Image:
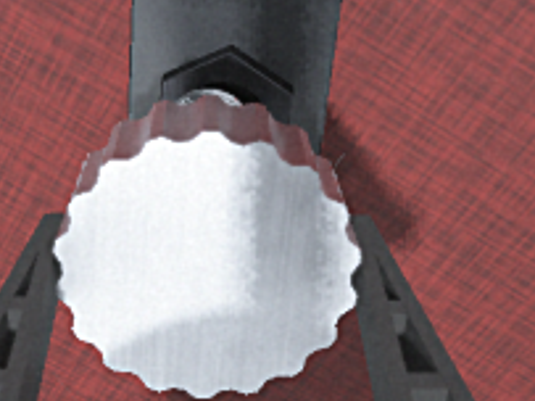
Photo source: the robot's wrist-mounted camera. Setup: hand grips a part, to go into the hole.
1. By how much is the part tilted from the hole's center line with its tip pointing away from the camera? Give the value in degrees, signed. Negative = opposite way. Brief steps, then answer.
Tip at (207, 127)
50 mm back along its center line: (206, 240)
If it were straight, that would be at (175, 246)
The difference has a component of 12.8 px toward the camera
At about 5.04 px/mm, that's 12.8 / 5.04 = 2.5 mm
Its back end leans asin(2.5 / 50) = 3° that way, so its tip points away from the camera
So: 3
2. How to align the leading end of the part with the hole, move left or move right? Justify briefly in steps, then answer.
Tip at (207, 127), hole at (223, 124)
Gap along the axis ≈ 4.9 mm
Pushed straight in, it lands at (209, 118)
Its miss has a component of 14.9 px left
Scale that way ≈ 4.31 px/mm
Offset = 14.9 / 4.31 = 3.5 mm
So: right
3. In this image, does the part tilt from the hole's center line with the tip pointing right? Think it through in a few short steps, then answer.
Tip at (207, 127)
50 mm back along its center line: (206, 240)
If it were straight, that would be at (175, 246)
The difference has a component of 28.4 px right
At about 5.92 px/mm, that's 28.4 / 5.92 = 4.8 mm
Its back end leans asin(4.8 / 50) = 6° that way, so its tip points left
So: no
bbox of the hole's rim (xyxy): [179, 82, 268, 164]
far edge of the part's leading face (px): (199, 162)
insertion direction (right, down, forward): [0.12, -0.38, 0.92]
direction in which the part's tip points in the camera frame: [0.02, -0.35, 0.94]
